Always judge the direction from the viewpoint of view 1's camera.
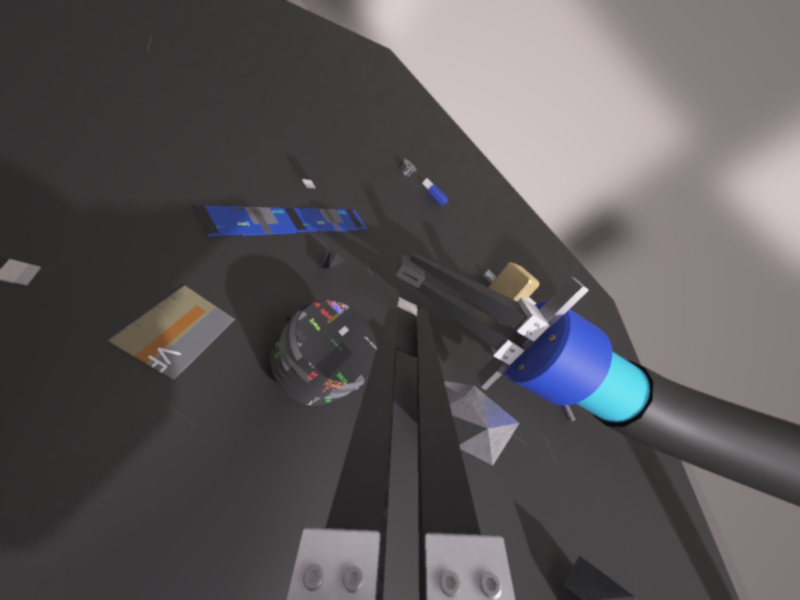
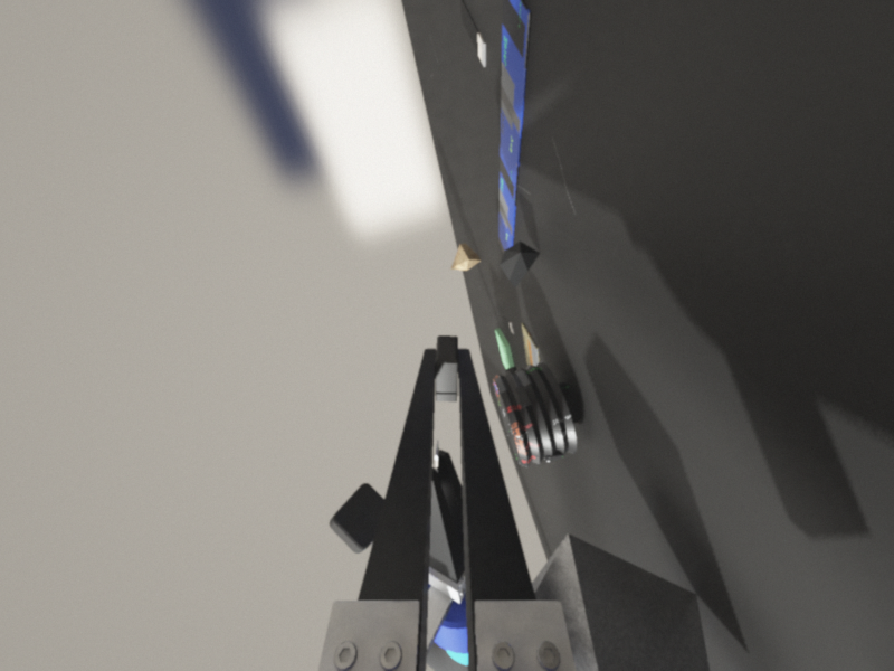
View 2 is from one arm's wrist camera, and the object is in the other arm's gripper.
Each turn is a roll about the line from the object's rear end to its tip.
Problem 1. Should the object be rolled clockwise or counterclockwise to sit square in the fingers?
Counterclockwise

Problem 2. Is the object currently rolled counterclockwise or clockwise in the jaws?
Clockwise

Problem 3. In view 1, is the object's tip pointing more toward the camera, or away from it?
Away
